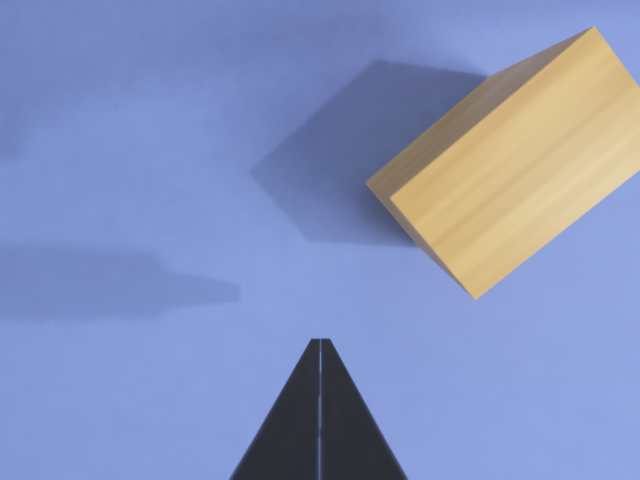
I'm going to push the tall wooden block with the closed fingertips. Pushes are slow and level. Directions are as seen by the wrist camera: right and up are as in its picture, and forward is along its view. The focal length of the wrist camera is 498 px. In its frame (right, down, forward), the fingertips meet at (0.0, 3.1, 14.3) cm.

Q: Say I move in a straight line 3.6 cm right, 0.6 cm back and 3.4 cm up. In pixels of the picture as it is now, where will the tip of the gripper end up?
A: (449, 229)

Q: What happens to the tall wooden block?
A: It slides along with almost no turn.

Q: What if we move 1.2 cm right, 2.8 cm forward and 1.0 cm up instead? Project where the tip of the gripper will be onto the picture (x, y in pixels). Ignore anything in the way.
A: (355, 301)

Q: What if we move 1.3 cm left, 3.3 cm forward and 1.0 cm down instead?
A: (284, 356)

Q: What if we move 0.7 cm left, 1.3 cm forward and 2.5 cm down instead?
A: (296, 419)
